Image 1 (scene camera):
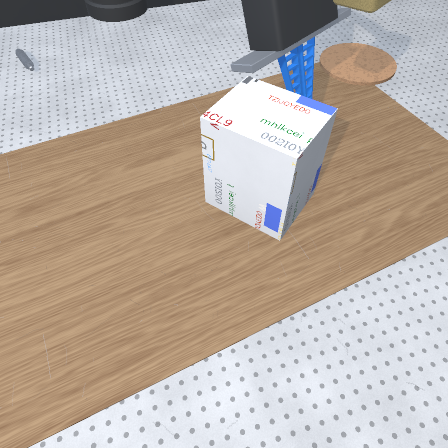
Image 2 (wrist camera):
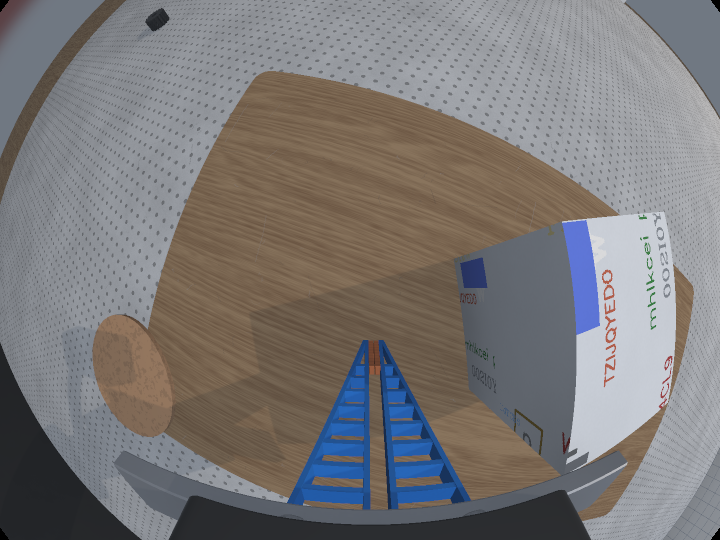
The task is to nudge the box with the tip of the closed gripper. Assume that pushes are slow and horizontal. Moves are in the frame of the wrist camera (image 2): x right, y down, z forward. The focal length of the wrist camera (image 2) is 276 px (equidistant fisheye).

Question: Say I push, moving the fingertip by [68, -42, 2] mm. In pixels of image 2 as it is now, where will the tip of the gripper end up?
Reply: [504, 255]

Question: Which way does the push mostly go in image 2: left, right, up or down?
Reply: right

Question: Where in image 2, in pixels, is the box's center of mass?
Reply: [559, 323]

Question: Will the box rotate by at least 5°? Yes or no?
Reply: Yes
